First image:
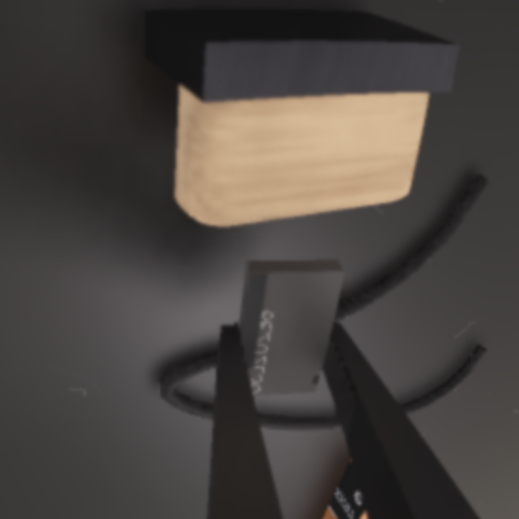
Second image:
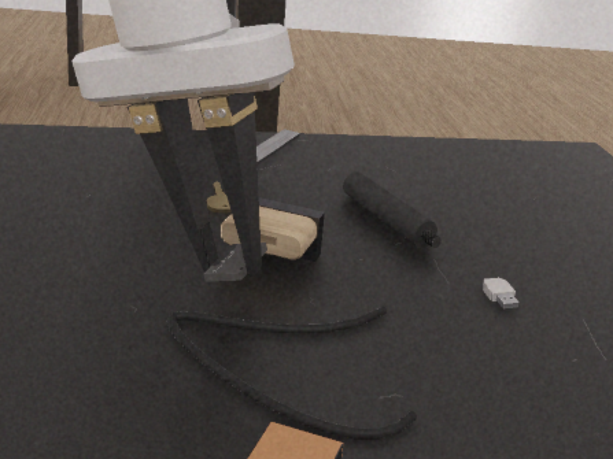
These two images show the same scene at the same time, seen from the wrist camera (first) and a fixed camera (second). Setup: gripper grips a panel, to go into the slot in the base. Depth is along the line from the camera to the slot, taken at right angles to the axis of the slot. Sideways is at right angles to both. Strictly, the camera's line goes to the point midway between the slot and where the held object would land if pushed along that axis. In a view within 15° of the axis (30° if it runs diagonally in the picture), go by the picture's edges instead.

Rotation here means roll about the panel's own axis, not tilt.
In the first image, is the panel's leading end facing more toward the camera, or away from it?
Toward
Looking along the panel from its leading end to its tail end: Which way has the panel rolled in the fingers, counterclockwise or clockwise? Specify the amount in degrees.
0°
